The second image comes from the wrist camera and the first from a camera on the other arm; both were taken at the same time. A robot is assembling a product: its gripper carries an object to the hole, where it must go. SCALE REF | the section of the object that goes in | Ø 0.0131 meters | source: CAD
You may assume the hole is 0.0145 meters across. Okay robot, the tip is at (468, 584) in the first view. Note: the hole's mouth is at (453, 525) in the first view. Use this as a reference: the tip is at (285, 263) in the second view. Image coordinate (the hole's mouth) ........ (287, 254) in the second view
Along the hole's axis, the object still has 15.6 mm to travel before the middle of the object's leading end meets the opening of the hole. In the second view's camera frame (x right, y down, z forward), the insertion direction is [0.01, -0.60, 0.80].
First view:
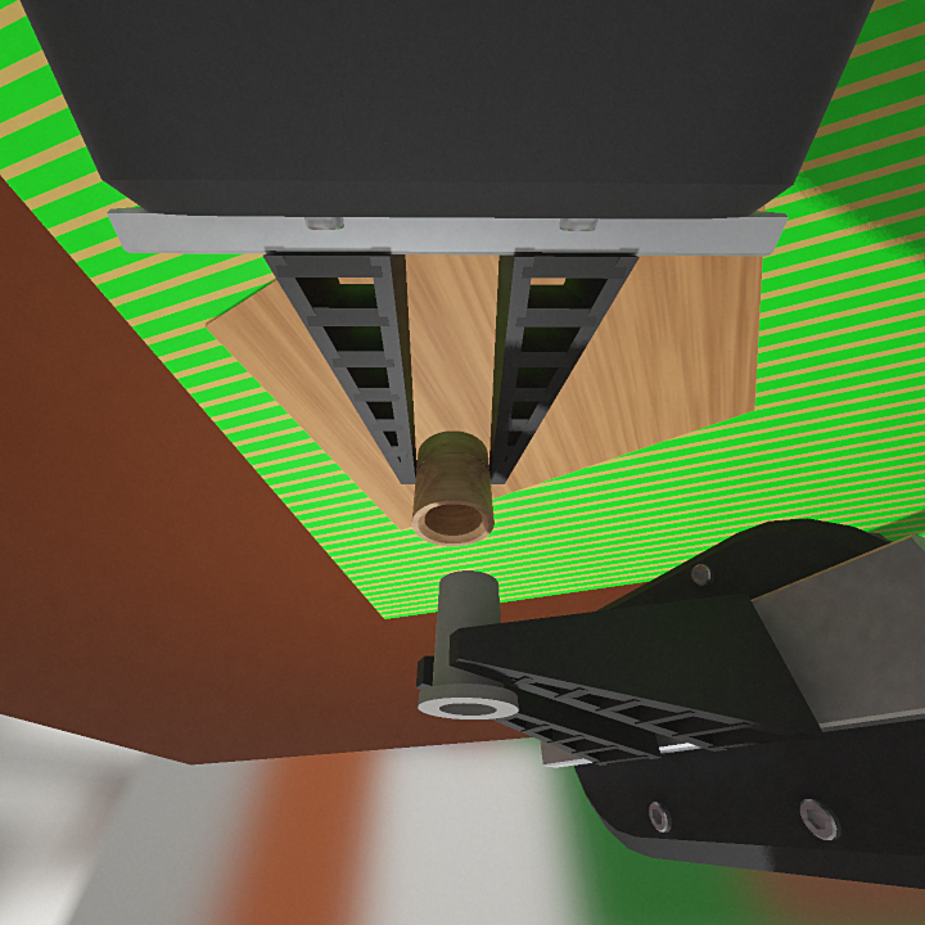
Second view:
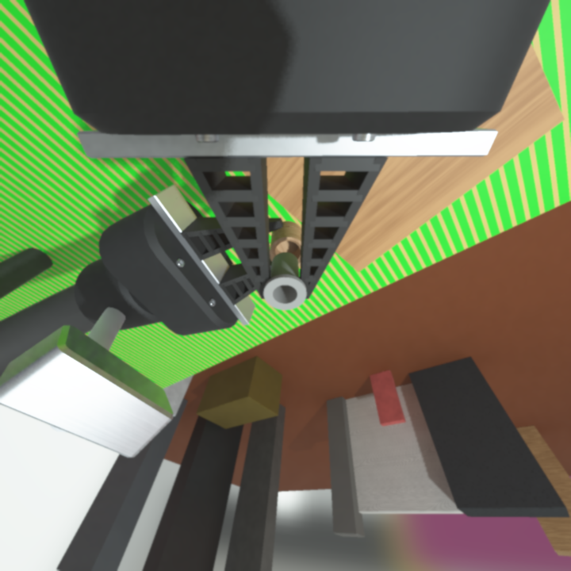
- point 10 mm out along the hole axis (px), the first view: (453, 561)
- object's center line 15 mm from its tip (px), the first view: (468, 658)
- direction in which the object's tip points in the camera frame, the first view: [0.03, -0.73, 0.69]
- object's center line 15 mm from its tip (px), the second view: (285, 282)
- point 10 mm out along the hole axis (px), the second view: (287, 263)
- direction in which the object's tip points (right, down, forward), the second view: [0.01, -0.63, 0.78]
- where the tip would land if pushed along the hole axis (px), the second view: (285, 249)
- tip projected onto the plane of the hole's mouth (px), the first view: (466, 524)
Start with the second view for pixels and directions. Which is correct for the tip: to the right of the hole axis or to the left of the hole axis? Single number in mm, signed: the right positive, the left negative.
-1
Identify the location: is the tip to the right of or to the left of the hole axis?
left
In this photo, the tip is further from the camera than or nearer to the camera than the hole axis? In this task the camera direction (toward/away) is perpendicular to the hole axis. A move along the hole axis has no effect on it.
nearer
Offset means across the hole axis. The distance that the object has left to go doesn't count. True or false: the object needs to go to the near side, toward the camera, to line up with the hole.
False
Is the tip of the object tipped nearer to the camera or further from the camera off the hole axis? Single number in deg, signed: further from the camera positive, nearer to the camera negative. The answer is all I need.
-2.5
